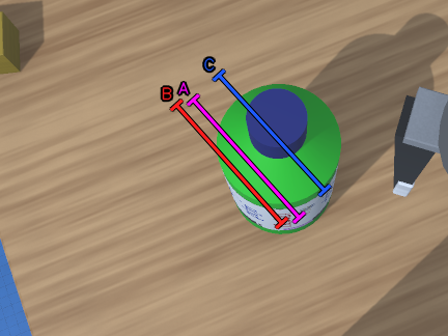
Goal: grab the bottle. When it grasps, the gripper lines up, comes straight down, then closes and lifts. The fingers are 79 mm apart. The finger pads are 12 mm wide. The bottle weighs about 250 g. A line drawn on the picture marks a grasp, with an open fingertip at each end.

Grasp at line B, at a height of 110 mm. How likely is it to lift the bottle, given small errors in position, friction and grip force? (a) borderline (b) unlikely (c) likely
b
